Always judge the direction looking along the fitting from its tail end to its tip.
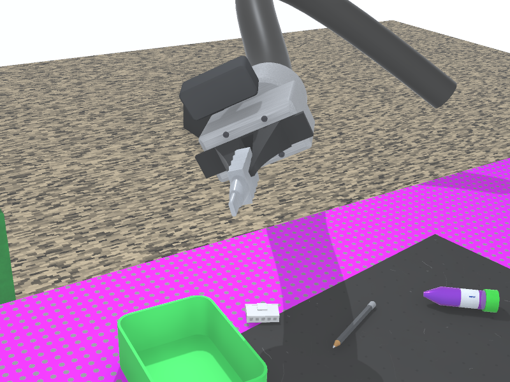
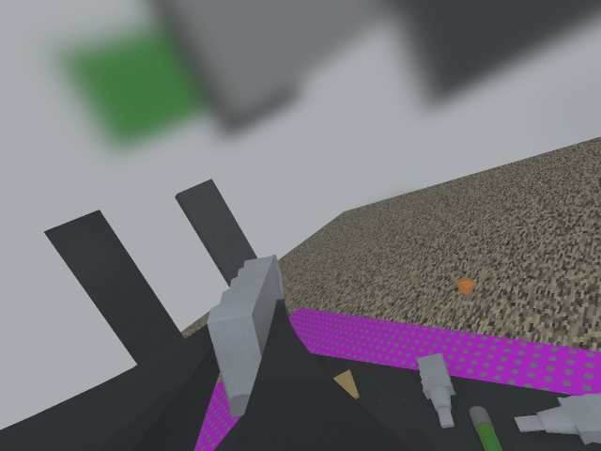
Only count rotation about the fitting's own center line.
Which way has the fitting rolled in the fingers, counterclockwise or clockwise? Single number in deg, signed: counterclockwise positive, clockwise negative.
+10
